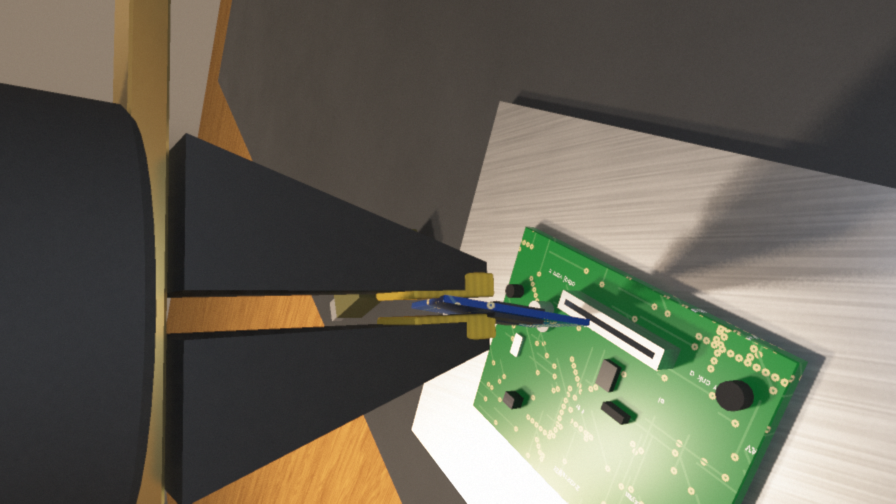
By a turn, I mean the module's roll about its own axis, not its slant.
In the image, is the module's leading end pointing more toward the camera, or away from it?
away
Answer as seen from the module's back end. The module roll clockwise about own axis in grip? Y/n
no
